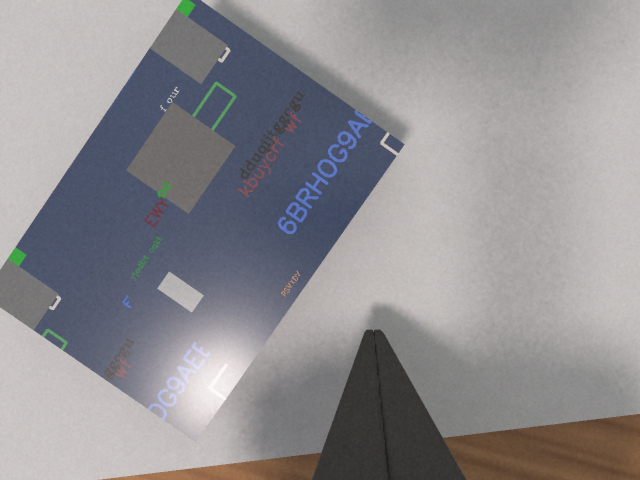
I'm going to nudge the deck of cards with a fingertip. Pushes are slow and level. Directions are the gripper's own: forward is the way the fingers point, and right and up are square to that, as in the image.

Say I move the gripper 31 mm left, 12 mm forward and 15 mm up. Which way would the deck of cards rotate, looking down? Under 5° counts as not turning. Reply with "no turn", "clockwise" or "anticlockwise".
no turn

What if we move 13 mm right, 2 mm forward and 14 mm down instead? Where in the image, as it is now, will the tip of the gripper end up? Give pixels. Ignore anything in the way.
[412, 358]
